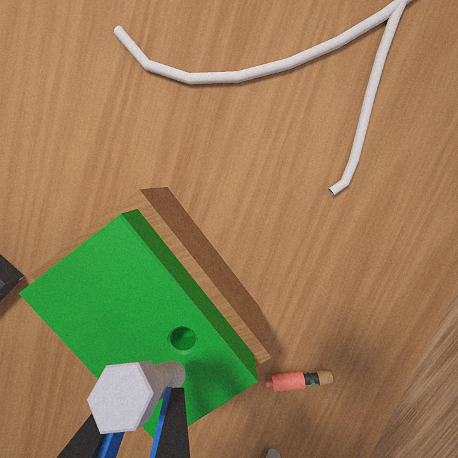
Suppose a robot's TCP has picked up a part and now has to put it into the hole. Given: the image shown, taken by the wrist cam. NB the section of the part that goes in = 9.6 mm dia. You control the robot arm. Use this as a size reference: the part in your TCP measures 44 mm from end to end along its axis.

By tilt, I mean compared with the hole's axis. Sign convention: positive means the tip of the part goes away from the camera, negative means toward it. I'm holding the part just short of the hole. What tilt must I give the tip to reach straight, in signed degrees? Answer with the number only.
-32.1
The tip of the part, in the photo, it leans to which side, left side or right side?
right
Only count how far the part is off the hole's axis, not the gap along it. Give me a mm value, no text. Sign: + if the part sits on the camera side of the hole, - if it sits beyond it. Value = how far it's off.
-3
